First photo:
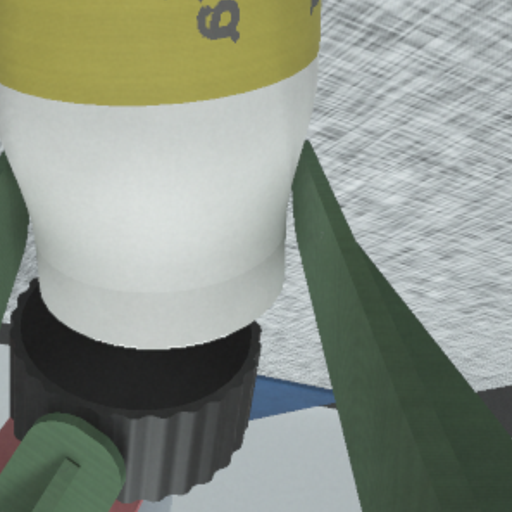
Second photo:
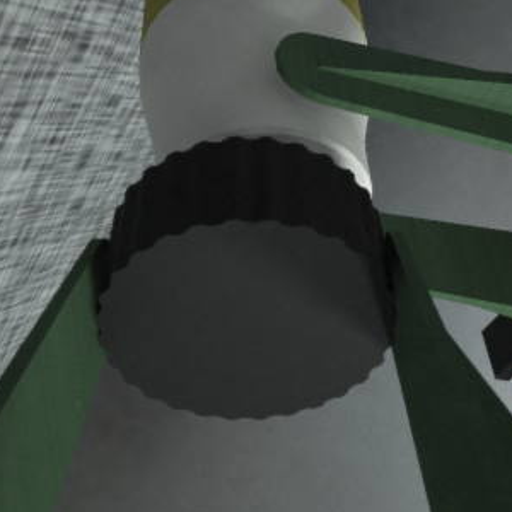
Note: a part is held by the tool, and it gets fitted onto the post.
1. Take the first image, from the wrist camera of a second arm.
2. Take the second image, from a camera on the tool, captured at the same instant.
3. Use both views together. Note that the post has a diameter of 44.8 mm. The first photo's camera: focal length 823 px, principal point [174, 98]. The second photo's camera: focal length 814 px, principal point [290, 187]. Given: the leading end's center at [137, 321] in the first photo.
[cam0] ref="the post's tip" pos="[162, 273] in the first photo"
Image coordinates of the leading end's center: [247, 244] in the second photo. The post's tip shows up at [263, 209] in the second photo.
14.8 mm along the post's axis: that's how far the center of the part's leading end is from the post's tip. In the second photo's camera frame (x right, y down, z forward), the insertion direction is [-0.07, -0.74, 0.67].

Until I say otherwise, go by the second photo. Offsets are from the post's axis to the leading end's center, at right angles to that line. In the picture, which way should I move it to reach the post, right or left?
right
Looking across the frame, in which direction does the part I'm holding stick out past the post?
To the left.
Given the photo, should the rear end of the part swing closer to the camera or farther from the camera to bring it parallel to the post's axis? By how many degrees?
8° farther
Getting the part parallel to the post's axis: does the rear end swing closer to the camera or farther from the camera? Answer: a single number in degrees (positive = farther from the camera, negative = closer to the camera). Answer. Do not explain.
8
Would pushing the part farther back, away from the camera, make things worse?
No
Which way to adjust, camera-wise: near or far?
Far.
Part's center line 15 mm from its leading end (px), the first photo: [132, 378]
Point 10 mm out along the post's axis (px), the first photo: [164, 318]
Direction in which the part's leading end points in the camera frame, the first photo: [0.09, -0.90, -0.43]
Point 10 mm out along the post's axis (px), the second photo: [265, 248]
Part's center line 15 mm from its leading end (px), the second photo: [248, 305]
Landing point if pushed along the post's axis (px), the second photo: [245, 185]
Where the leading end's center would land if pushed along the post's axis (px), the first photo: [133, 256]
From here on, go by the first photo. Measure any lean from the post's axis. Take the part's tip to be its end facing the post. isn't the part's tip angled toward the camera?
yes
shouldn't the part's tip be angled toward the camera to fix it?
no
